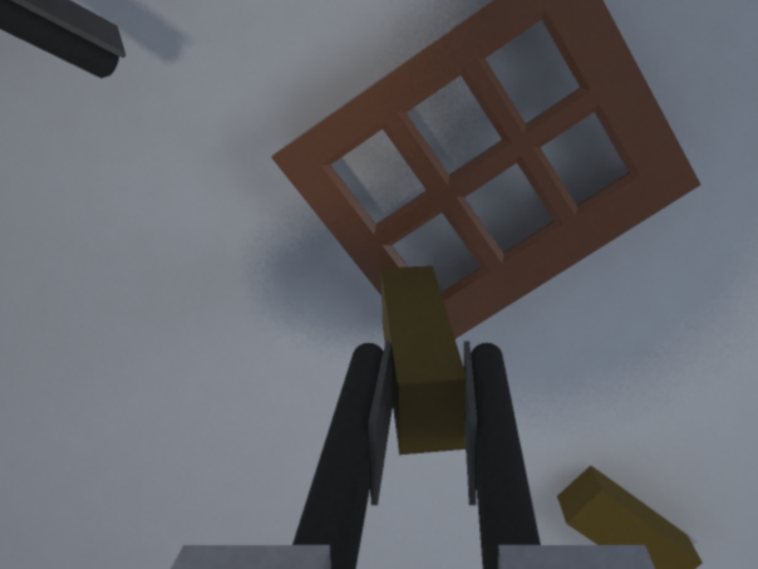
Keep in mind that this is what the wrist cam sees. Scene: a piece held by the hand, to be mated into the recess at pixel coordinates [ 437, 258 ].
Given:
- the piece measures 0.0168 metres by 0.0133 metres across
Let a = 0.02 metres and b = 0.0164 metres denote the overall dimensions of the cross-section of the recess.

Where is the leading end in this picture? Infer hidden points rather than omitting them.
[407, 296]

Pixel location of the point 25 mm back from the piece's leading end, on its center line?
[417, 345]

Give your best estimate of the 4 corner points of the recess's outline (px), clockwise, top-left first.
[391, 247], [442, 213], [482, 269], [432, 301]

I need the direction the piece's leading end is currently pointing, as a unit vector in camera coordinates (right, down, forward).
[-0.14, -0.40, 0.90]

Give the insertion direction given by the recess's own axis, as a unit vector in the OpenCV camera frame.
[-0.09, -0.39, 0.92]

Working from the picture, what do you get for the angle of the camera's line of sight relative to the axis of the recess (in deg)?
23.2

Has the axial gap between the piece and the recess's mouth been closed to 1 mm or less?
No

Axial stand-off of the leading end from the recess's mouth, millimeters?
11.7 mm

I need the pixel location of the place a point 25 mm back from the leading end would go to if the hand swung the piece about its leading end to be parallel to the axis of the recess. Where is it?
[411, 343]

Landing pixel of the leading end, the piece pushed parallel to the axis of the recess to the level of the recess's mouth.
[405, 277]

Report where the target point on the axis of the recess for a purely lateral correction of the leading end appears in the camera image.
[441, 276]

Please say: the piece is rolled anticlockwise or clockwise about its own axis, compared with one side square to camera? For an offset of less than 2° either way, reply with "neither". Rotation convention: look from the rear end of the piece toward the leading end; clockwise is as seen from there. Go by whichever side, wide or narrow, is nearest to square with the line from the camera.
Clockwise

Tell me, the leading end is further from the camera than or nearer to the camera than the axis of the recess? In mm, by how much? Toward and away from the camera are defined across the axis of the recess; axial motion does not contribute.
4.1 mm further

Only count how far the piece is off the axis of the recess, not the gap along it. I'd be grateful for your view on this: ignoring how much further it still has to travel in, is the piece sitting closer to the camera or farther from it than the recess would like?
farther

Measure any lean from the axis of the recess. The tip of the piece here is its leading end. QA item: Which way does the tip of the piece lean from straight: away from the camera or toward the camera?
The tip leans 1.6° toward the camera.

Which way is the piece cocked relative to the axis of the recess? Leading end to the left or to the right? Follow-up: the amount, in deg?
2.7° left

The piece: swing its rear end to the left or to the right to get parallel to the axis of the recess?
Left

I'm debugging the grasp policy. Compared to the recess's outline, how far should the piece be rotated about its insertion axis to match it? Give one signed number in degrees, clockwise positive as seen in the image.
-33.9°

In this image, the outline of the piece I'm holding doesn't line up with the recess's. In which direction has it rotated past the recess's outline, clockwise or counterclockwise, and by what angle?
Clockwise, 33.9°.

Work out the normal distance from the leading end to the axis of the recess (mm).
10.3
